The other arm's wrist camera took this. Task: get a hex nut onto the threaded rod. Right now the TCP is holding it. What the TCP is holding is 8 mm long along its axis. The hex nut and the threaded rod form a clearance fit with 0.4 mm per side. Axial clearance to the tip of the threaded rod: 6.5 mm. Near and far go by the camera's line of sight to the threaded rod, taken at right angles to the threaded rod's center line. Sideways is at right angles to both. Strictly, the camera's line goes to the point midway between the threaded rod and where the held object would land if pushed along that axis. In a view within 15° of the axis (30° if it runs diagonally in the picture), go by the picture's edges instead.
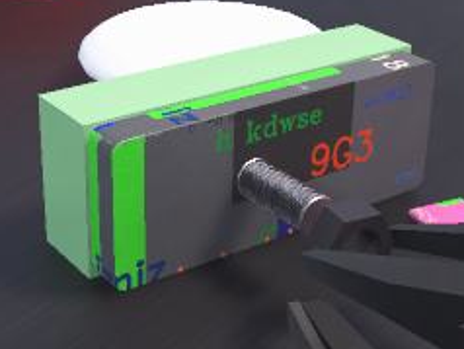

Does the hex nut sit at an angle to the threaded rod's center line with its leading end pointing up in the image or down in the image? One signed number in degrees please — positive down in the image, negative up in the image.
-7

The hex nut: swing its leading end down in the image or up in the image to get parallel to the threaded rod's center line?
Down

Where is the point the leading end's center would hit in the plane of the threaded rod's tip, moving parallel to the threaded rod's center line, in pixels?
(319, 221)

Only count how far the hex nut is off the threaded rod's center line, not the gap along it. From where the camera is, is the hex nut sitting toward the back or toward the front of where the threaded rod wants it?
back

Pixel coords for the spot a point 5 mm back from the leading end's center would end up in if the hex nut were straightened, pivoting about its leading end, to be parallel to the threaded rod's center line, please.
(354, 242)

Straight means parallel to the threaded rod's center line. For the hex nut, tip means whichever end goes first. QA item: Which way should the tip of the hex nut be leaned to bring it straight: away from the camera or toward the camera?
The tip should be leaned 8° toward the camera.

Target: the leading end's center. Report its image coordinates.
(339, 233)

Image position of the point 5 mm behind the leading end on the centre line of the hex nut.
(351, 244)

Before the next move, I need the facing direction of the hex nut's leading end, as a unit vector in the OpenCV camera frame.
[-0.35, -0.41, 0.84]

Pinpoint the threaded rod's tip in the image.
(317, 216)

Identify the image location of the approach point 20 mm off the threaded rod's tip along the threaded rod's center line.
(380, 254)
